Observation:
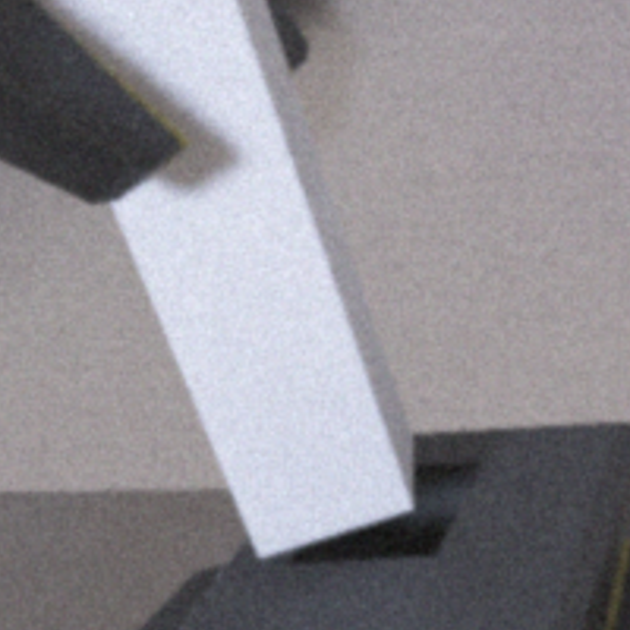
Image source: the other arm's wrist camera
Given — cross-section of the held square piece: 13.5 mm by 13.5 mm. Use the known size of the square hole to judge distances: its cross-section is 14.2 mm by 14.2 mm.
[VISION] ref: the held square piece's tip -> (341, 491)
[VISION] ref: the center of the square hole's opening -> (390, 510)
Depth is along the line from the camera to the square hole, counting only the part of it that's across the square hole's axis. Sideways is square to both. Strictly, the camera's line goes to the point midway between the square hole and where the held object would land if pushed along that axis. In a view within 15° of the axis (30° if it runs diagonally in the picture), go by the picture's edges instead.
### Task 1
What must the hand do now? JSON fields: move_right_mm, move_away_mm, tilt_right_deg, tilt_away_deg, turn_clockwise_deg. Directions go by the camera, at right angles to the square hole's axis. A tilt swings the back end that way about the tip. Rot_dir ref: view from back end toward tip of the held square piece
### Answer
{"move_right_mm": 3.7, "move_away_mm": -2.3, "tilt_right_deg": 3, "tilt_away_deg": -2, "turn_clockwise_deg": 21}

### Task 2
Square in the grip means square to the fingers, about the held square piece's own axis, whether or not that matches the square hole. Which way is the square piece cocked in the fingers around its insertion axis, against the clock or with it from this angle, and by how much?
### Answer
Against the clock, 21°

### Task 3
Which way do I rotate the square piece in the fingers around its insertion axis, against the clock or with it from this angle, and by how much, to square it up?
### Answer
With the clock, 21°
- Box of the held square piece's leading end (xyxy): [259, 434, 412, 557]
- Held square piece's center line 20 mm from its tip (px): (274, 315)
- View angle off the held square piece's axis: 59°
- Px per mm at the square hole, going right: 11.3
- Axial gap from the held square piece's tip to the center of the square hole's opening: 2.5 mm
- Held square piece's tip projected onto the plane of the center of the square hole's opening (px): (347, 512)
